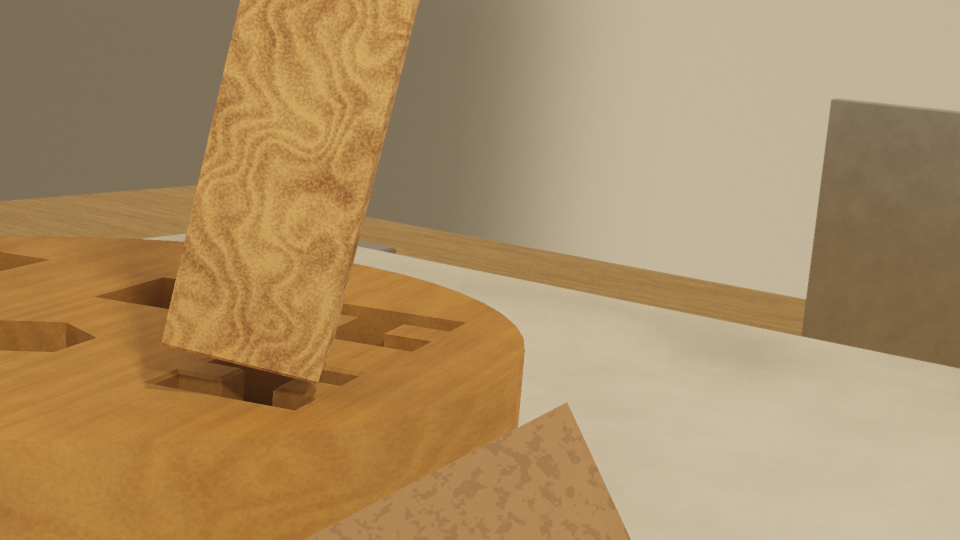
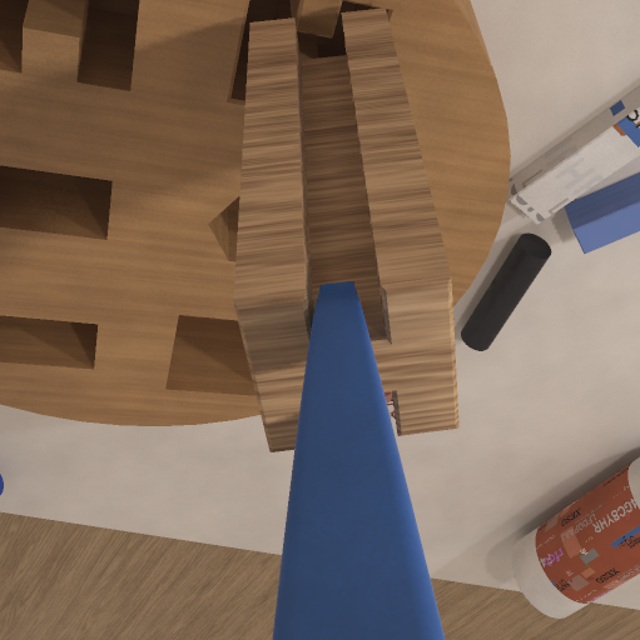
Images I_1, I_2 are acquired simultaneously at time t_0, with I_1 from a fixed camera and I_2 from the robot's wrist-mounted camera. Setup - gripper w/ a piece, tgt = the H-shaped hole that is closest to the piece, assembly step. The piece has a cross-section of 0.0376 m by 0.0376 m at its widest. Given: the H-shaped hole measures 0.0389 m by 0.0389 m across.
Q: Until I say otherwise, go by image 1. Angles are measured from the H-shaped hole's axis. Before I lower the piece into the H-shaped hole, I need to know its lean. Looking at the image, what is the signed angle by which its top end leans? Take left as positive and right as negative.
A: -10°
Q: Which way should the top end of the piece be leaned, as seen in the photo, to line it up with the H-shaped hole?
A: Left
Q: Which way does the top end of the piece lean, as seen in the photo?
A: Right
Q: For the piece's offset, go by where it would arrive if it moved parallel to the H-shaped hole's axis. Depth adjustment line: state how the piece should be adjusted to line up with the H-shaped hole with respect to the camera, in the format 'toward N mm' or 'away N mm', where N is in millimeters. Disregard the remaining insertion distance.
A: away 4.4 mm
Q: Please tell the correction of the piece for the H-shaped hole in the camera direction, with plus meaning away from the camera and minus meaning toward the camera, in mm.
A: +4.4 mm
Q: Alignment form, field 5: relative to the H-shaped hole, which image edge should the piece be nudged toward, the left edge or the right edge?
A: Right edge
